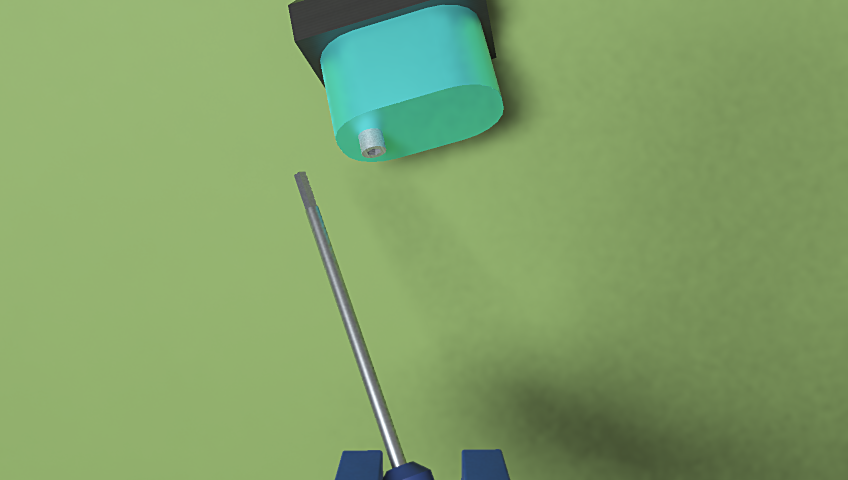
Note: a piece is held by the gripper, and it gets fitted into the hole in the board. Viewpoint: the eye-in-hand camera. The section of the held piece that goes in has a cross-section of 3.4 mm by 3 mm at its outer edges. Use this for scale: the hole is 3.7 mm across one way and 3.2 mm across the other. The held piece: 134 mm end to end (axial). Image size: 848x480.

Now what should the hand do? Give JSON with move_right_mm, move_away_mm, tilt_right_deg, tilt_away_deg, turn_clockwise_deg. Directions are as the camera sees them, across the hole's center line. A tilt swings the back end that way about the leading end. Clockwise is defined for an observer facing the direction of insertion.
{"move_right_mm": 19.4, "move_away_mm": 2.6, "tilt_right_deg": -8, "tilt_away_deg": 0, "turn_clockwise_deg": -10}
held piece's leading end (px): [299, 174]
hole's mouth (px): [374, 152]
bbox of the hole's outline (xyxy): [367, 148, 380, 155]
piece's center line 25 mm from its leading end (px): [330, 264]
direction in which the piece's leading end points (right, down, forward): [-0.35, -0.89, 0.31]
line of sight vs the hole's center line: 64 degrees
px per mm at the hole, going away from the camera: 1.8
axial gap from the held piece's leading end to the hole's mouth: 3.6 mm
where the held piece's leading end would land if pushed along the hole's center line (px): [297, 161]
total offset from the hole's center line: 19.5 mm
